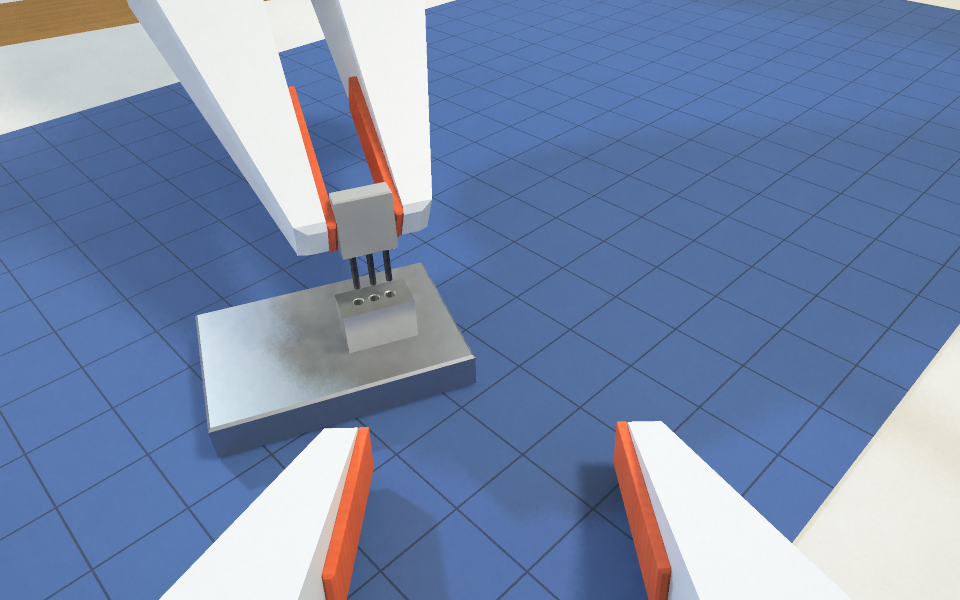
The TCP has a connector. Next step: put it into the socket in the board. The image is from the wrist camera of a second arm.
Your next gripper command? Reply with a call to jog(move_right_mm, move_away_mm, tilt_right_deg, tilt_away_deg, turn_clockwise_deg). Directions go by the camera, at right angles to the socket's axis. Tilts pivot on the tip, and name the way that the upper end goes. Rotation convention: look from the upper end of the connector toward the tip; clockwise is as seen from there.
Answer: jog(-0.2, 0.0, 0, 0, 0)

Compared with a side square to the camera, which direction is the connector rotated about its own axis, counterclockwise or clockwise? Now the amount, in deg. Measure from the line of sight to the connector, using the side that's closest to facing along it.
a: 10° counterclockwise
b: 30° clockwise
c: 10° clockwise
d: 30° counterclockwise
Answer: a
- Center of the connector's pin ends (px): (373, 283)
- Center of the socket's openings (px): (374, 297)
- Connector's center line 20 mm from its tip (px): (361, 201)
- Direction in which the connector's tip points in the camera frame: [0.02, 0.78, 0.62]
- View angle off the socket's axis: 52°
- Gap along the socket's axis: 4 mm
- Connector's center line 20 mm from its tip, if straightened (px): (361, 202)
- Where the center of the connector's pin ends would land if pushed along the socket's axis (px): (375, 297)
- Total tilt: 0°
